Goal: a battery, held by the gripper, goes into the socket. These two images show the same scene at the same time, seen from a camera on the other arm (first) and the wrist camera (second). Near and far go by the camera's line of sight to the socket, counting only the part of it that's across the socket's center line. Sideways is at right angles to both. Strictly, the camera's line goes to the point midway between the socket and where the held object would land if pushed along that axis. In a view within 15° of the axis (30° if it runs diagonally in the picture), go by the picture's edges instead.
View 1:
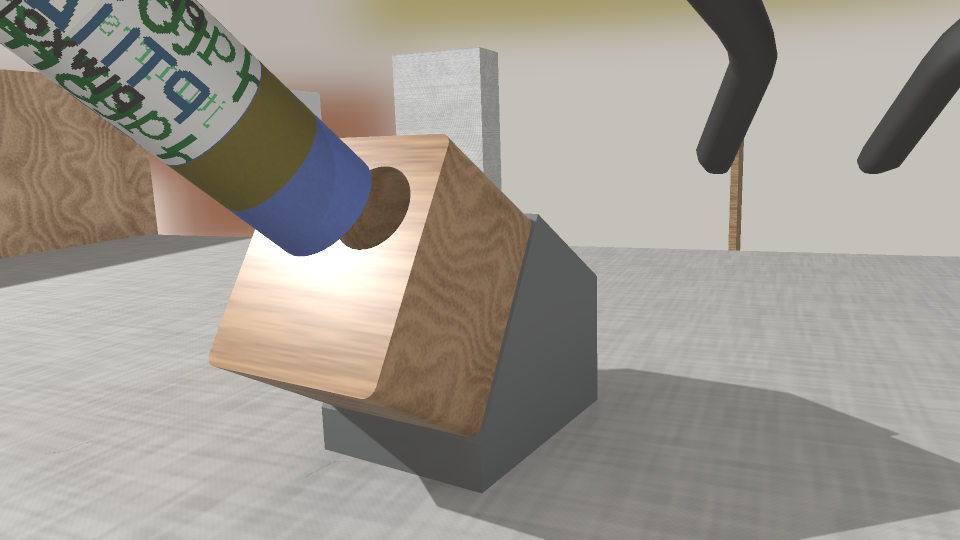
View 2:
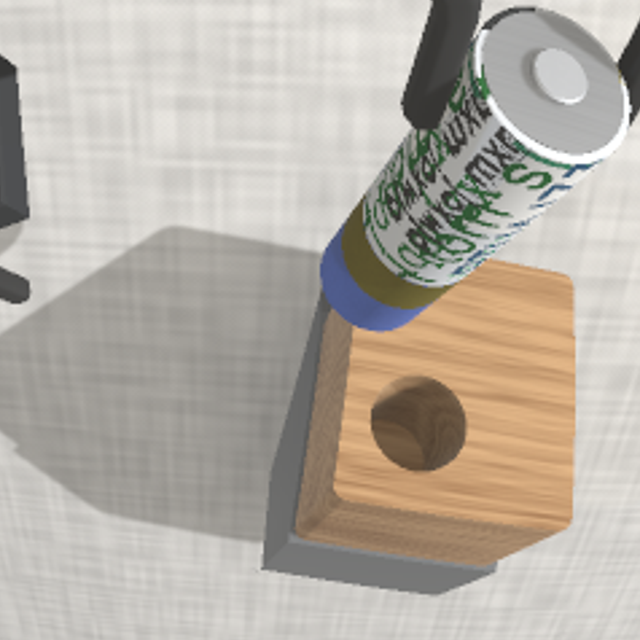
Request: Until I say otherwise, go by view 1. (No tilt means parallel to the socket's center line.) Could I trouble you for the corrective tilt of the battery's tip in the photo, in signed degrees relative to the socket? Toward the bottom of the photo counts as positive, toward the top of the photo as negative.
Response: -5°
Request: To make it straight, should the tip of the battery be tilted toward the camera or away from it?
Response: The tip should be tilted 8° away from the camera.
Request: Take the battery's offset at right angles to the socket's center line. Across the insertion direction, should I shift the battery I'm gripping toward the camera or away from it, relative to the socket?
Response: I should shift it away from the camera.
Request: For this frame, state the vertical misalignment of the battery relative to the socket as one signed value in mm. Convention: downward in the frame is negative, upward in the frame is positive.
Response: -5 mm
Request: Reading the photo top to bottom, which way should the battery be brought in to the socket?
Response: Toward the top
